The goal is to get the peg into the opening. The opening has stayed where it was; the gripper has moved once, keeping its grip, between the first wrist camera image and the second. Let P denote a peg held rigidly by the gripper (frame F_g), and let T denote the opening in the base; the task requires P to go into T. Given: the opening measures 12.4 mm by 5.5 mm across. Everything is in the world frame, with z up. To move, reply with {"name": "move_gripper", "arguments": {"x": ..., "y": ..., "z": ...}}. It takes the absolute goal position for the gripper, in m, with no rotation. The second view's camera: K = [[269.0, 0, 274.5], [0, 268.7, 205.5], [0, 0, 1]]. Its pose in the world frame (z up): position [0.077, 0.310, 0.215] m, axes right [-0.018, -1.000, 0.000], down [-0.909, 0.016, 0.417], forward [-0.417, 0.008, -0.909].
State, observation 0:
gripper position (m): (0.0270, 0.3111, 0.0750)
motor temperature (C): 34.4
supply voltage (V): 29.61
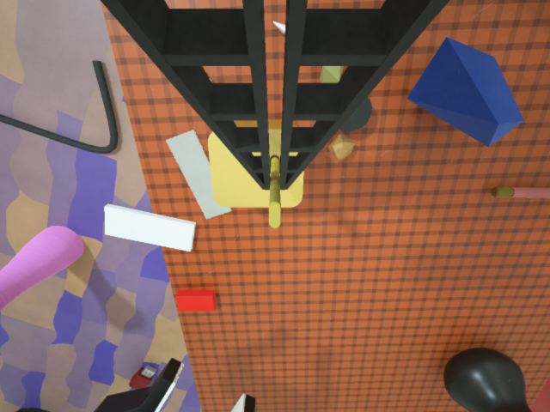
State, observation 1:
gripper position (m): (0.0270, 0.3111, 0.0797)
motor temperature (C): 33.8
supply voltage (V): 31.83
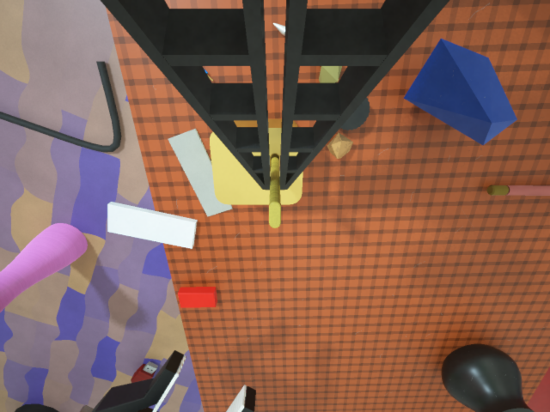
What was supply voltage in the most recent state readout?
31.83 V
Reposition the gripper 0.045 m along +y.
{"name": "move_gripper", "arguments": {"x": 0.0270, "y": 0.3561, "z": 0.0797}}
